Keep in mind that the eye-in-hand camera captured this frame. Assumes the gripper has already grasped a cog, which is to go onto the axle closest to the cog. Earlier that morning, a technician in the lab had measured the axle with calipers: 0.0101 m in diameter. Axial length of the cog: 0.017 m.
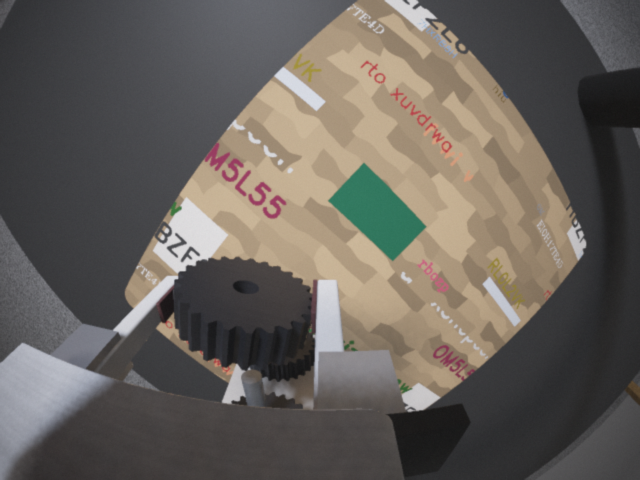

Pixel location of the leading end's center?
(241, 321)
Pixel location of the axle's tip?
(251, 376)
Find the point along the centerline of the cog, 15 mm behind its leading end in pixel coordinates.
(245, 291)
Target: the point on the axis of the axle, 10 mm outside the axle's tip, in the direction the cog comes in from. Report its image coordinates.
(248, 361)
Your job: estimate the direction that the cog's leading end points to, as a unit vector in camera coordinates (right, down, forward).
[-0.24, 0.92, 0.30]
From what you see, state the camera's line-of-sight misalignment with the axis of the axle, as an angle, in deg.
47°
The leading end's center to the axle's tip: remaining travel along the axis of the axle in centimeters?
3.2 cm
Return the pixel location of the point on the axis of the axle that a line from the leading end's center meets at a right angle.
(241, 322)
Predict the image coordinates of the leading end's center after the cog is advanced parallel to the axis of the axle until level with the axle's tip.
(251, 375)
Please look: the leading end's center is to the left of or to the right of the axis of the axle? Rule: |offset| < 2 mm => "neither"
neither
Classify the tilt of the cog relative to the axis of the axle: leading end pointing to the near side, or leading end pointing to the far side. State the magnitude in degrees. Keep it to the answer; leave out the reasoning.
far side, 6°
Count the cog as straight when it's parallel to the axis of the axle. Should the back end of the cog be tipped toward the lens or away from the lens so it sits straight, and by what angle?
Away from the lens, 6°
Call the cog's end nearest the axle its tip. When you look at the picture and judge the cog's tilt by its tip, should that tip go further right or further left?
The tip should go further right.
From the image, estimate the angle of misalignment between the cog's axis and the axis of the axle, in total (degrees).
14°
